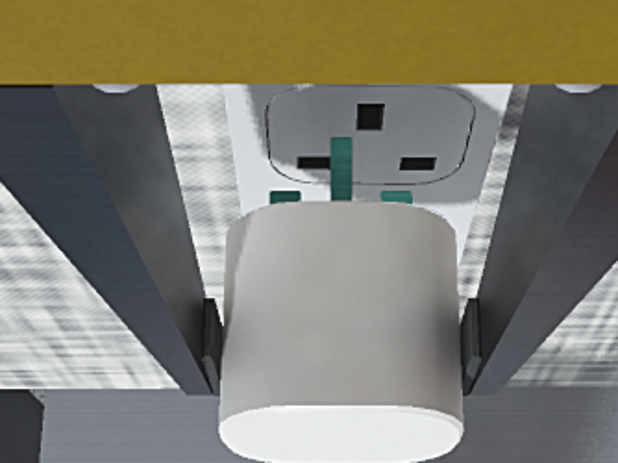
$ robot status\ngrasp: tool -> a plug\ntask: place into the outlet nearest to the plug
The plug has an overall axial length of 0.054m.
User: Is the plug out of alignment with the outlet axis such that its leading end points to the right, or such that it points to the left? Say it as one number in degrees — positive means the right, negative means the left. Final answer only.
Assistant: 0
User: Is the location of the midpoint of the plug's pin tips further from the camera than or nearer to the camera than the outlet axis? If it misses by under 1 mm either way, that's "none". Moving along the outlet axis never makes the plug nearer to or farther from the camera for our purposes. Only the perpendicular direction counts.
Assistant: nearer
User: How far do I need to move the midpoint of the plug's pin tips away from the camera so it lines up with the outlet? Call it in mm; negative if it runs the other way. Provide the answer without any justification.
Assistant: 10.6
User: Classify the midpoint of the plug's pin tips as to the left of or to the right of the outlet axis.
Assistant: left
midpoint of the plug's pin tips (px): (340, 169)
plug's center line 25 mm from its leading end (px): (340, 289)
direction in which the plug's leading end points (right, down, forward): [0.00, -0.96, 0.29]
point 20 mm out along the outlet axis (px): (369, 226)
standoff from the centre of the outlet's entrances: 13.4 mm
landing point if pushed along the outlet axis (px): (340, 108)
